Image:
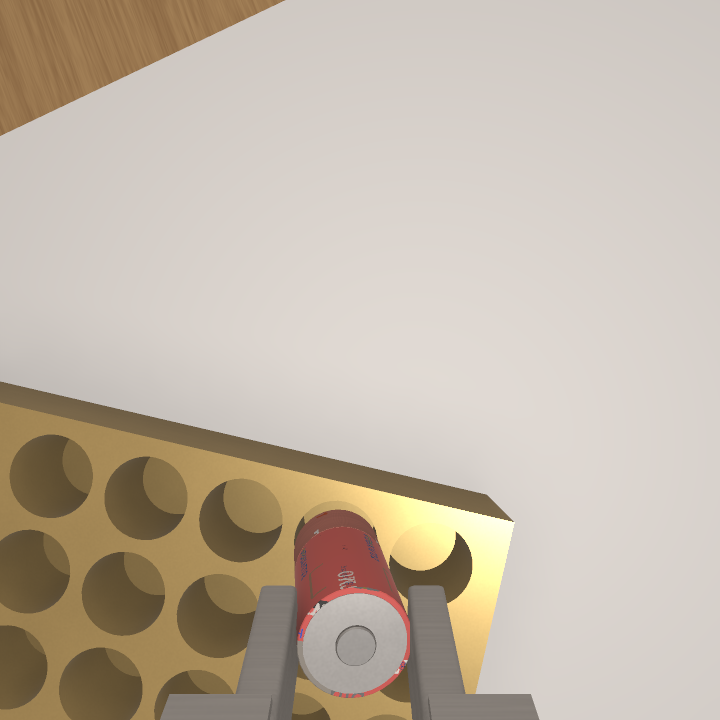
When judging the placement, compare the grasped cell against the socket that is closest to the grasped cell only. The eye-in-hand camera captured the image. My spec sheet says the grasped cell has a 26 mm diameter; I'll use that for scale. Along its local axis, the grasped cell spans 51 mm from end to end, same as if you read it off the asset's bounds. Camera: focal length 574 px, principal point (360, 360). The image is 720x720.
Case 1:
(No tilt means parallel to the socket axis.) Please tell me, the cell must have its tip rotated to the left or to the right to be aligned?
To the right.
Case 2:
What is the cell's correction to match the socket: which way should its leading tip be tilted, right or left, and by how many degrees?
Right, 8.0 degrees
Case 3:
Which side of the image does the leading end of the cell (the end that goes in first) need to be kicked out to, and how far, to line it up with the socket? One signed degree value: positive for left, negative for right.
-8.0°
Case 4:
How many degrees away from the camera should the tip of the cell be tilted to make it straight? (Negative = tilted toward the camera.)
4.9°
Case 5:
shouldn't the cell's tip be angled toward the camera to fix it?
no
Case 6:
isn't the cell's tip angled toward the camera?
yes
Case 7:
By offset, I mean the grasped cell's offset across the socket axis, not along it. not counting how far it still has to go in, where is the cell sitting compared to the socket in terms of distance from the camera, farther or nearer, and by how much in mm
nearer, 0.8 mm
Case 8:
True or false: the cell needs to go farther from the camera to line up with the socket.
True
